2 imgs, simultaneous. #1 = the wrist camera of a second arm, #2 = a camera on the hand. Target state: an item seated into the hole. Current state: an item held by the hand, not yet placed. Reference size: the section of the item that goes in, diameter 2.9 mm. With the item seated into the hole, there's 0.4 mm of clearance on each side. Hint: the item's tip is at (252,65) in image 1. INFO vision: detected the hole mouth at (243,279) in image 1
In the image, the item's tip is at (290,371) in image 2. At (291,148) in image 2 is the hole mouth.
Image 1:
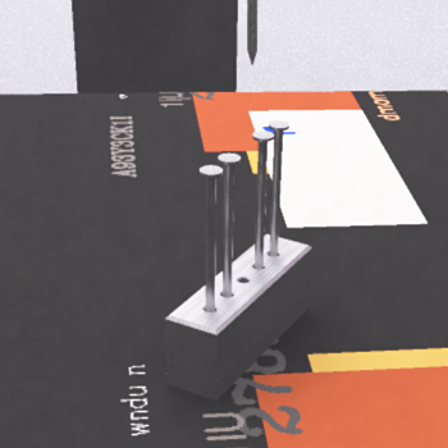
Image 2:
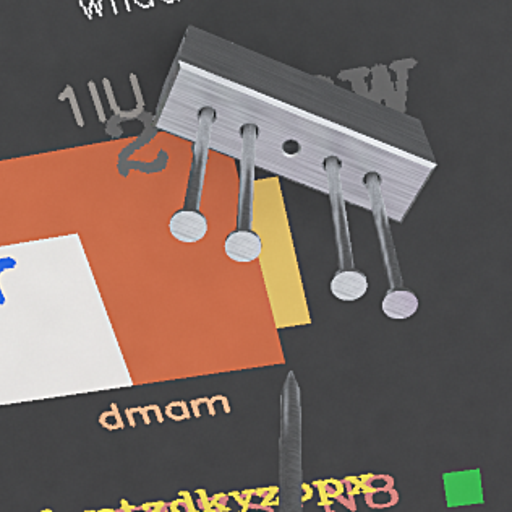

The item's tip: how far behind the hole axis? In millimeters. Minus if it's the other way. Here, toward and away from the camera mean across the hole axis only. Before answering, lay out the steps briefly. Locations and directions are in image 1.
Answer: Image 1: tip at (252,65), hole at (243,279)
Image 2: tip at (290,371), hole at (291,148)
Let g be the gap along the axis, d the offset away from image 1's camera, and s the offset to the right in image 1
s ≈ 1.0 mm
In image 1 it looks 58.4 mm out along the axis: 0.87 g + 0.49 d = 58.4
In image 2 it looks -1.6 mm across the axis (right is positive): 1.0 d + 0.02 s = -1.6
Solving: g = 68.0 mm, d = -1.6 mm
Answer: -1.6

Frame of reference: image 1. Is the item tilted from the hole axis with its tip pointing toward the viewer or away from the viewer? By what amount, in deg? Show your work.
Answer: Tip at (252,65)
10 mm back along its center line: (252,28)
If it were straight, that would be at (253,28)
The difference has a component of 0.2 px toward the viewer
At about 1.08 px/mm, that's 0.2 / 1.08 = 0.2 mm
Its rear end leans asin(0.2 / 10) = 1° that way, so its tip points away from the viewer
Answer: away, 1°
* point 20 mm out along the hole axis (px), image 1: (244,220)
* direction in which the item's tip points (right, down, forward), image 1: [-0.01, 0.83, 0.56]
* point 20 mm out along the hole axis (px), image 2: (293,195)
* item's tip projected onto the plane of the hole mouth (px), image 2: (284,152)
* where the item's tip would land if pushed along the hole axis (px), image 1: (246,282)

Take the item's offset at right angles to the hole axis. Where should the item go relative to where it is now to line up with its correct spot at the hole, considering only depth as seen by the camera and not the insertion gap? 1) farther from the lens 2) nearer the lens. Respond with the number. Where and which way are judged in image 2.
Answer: 2

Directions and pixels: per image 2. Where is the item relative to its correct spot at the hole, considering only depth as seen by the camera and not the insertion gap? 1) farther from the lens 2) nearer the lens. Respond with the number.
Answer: 1
